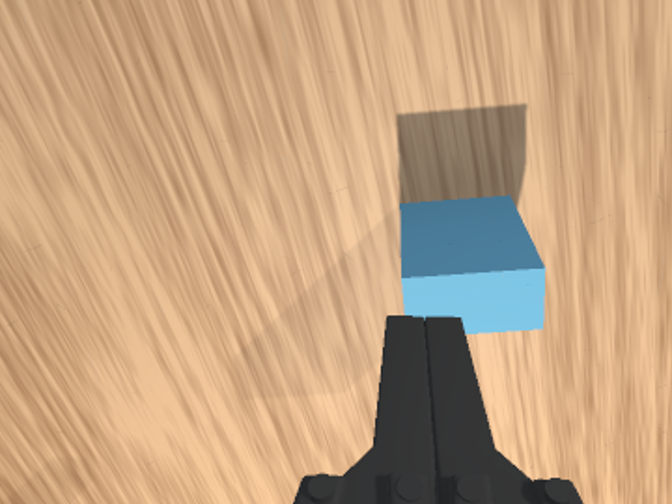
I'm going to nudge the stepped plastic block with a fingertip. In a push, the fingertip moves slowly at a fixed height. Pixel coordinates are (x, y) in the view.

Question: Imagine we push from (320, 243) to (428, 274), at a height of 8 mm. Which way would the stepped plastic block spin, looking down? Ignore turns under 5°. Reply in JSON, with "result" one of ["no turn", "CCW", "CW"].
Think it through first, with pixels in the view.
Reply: In the view, it goes mostly right.
The center of mass is at (462, 264). Projected to the push's height, it's at (458, 242).
The push's line passes below the center of mass.
Pushing right, below the center of mass, turns it counterclockwise.
Answer: {"result": "CCW"}
